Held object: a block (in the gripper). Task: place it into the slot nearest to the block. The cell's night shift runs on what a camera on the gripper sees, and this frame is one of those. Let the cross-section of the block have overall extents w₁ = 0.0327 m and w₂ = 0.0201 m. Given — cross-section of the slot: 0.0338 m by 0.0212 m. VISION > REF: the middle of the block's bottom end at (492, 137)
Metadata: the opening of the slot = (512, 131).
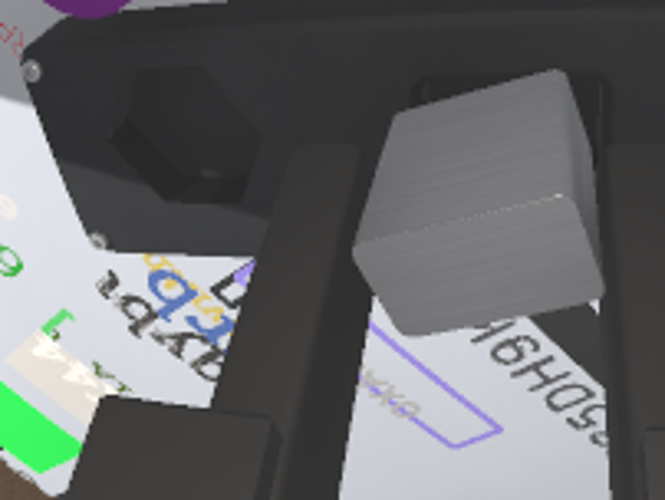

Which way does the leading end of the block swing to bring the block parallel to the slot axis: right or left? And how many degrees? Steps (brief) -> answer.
Leading end at (492, 137)
30 mm back along its center line: (481, 246)
If it were straight, that would be at (481, 246)
The difference has a component of 0.0 px right
At about 6.78 px/mm, that's 0.0 / 6.78 = 0.0 mm
Its rear end leans asin(0.0 / 30) = 0° that way
Final answer: 0 degrees
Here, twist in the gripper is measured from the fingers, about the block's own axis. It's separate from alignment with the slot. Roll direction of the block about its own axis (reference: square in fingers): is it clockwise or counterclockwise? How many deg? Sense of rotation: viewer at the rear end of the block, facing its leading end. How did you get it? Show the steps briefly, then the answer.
Across its leading end, its midline runs from (409, 159) to (579, 114)
Square in the fingers, that would run from (403, 137) to (582, 137)
So it's rolled about 17° counterclockwise
Final answer: Counterclockwise, 17 degrees
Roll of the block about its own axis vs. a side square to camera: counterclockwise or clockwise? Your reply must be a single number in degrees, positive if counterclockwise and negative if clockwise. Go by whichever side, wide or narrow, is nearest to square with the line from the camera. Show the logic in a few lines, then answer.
Across its leading end, its midline runs from (409, 159) to (579, 114)
Square to the camera, that would run from (403, 128) to (581, 146)
So it's rolled about 24° counterclockwise
Final answer: 24
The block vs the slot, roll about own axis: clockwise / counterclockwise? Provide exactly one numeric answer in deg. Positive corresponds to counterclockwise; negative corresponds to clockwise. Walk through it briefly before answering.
Across its leading end, its midline runs from (409, 159) to (579, 114)
Matched to the slot, that would run from (403, 140) to (583, 135)
So it's rolled about 15° counterclockwise
Final answer: 15
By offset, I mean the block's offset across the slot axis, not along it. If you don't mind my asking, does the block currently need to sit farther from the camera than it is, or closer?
farther
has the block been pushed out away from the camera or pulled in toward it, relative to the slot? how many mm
pulled in toward the camera, 1.8 mm
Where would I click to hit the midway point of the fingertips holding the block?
(485, 200)
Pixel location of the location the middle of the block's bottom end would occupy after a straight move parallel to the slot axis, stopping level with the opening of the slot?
(494, 121)
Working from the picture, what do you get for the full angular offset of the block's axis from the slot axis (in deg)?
0 degrees
